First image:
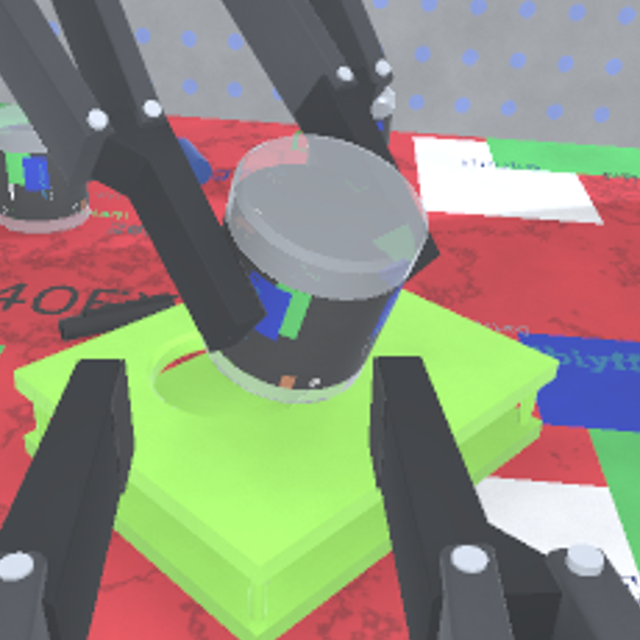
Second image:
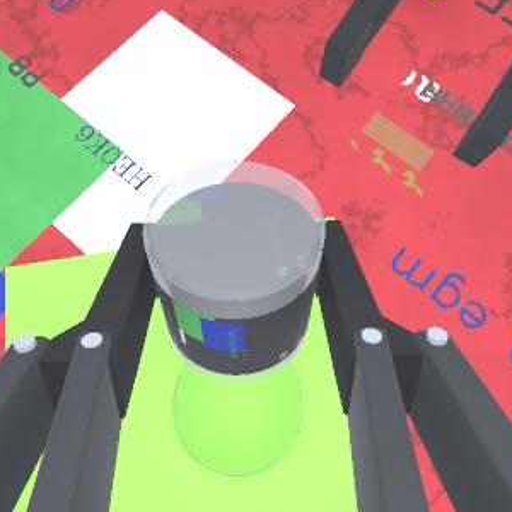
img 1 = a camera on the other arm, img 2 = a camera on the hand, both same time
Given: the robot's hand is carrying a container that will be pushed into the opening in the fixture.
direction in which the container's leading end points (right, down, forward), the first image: [-0.24, 0.60, 0.76]
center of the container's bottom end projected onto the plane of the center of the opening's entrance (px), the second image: (241, 328)
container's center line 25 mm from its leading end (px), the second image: (237, 281)
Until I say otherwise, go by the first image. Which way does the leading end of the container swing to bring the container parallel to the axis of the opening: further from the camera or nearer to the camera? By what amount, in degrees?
18° nearer
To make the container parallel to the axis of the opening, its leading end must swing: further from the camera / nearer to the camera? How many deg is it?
18° nearer
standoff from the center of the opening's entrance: 29.0 mm
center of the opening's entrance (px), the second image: (237, 404)
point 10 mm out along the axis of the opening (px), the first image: (230, 345)
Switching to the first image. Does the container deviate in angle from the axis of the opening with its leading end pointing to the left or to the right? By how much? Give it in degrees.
11° left
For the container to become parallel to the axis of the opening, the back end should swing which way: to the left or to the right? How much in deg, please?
11° left
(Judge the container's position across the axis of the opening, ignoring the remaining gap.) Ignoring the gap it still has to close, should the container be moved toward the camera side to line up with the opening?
No
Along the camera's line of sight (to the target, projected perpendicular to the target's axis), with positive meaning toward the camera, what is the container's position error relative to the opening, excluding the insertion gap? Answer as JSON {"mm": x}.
{"mm": 26.4}
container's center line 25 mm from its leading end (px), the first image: (303, 282)
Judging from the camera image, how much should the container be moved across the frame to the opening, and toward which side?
16.6 mm toward the left
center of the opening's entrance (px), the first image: (230, 369)
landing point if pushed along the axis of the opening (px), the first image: (278, 415)
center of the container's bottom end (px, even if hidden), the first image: (282, 339)
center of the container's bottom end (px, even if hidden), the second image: (238, 318)
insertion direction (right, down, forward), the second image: [0.01, 0.31, 0.95]
